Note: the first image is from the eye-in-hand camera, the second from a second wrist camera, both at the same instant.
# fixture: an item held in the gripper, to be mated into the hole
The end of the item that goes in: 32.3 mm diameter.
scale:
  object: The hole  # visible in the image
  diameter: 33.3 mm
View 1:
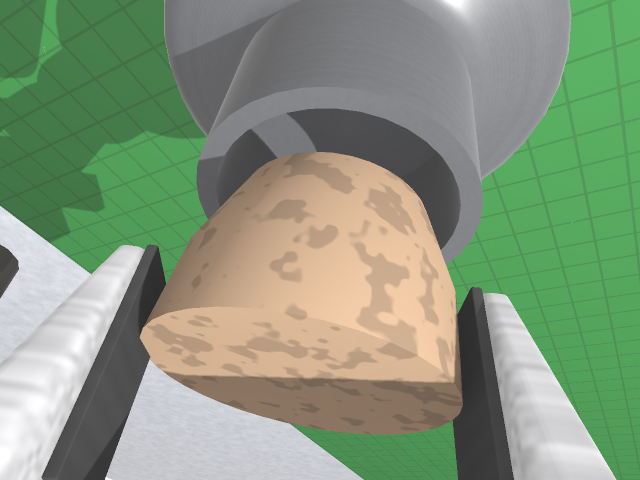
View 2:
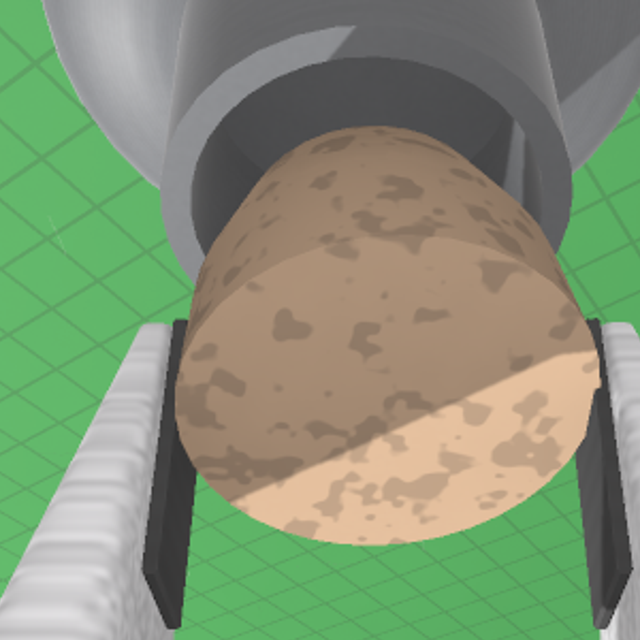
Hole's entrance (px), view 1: [335, 210]
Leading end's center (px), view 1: [333, 218]
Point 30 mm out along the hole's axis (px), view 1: [301, 428]
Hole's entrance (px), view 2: [367, 217]
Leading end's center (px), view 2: [369, 245]
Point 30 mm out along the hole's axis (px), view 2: [377, 469]
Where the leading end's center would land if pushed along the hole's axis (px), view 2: [368, 226]
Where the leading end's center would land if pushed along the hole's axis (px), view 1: [335, 204]
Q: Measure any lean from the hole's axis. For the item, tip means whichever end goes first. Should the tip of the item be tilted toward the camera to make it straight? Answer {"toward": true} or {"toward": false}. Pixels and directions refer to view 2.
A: {"toward": true}
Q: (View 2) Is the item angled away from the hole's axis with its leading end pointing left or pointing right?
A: Left
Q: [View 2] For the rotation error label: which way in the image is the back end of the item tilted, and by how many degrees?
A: Right, 3°
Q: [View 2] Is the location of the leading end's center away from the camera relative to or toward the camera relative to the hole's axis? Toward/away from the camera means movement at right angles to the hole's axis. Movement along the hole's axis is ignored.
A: Away
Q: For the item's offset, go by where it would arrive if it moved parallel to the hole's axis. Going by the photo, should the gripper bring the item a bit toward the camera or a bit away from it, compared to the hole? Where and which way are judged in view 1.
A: A bit away from the camera, 1.1 mm.
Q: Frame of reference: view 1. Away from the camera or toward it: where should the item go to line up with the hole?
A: Away from it
